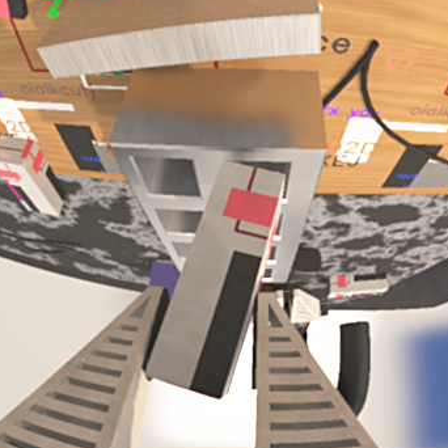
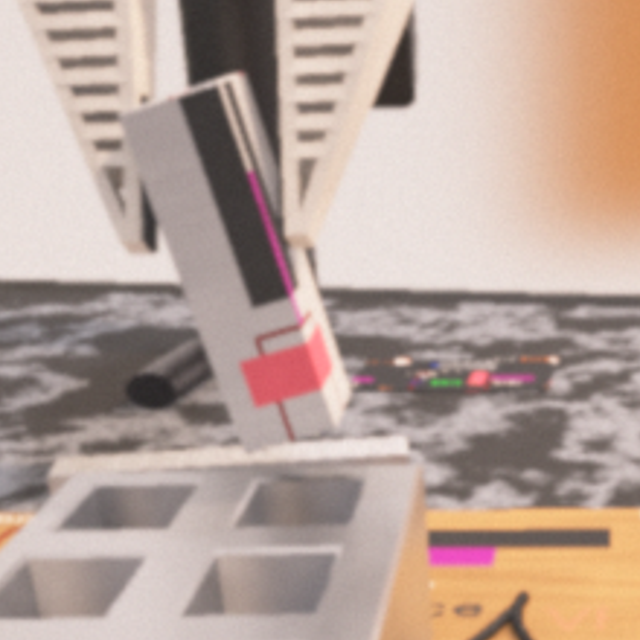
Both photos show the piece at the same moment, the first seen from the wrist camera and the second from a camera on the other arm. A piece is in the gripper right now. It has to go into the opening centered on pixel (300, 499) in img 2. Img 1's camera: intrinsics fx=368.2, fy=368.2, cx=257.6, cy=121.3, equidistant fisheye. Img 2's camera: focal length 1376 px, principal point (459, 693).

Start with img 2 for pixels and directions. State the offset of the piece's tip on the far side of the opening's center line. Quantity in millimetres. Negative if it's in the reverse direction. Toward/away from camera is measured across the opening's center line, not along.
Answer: 18.5

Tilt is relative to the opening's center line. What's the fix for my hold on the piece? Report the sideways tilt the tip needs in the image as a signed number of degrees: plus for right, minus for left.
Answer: -14°

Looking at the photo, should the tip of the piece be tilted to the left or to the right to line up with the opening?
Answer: To the left.

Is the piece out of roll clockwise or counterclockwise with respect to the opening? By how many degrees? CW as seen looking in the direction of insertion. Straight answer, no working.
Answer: 1 degree counterclockwise

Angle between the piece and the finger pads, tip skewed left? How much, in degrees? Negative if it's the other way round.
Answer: -14
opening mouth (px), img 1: (259, 183)
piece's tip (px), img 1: (254, 187)
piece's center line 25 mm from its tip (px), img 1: (235, 248)
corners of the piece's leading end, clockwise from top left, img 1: (224, 160), (284, 173), (279, 209), (229, 197)
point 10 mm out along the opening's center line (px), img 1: (258, 204)
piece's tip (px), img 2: (300, 423)
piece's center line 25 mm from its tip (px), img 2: (263, 319)
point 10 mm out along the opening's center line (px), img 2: (296, 456)
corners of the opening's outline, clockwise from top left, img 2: (258, 478), (364, 475), (346, 523), (230, 525)
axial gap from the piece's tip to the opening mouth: 12.3 mm
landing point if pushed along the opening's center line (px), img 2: (305, 474)
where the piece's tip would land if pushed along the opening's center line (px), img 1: (255, 159)

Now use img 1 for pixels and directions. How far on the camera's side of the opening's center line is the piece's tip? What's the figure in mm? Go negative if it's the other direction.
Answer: 18.4

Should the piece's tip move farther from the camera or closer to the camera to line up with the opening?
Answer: farther
